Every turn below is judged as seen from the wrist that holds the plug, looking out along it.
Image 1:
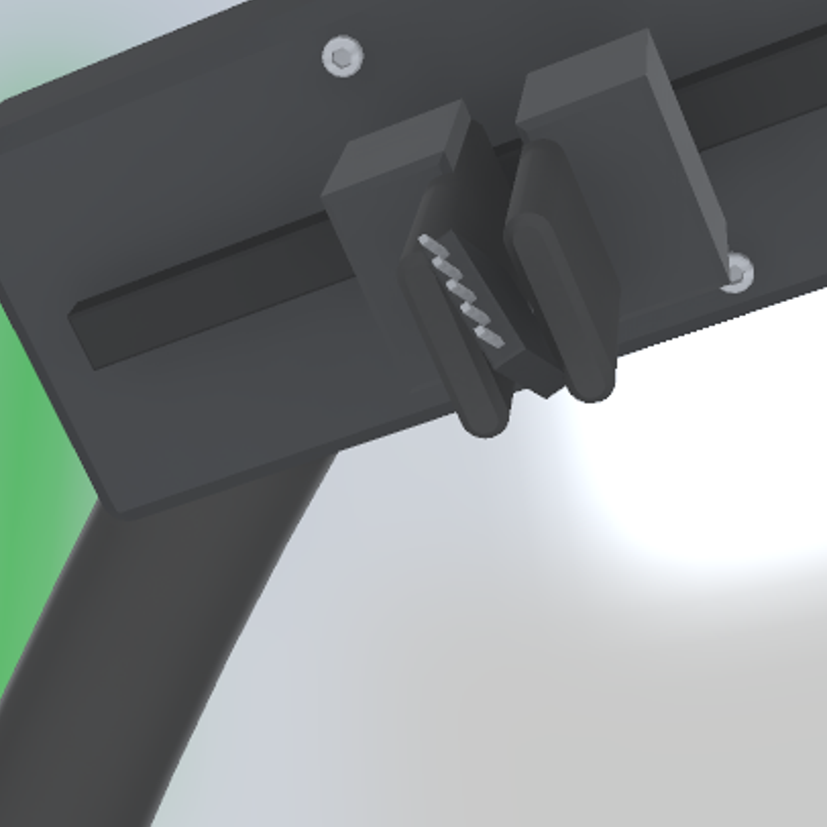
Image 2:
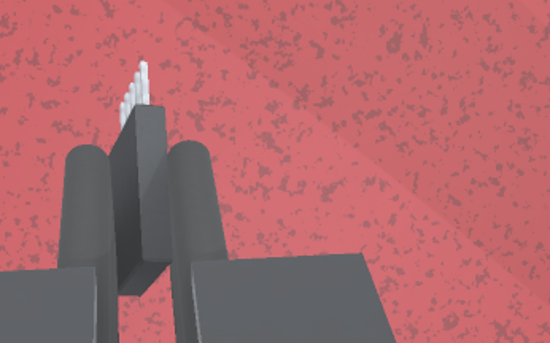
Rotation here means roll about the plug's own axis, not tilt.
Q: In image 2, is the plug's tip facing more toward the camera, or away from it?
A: Away
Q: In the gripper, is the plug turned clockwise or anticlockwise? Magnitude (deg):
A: Clockwise, 15.4°
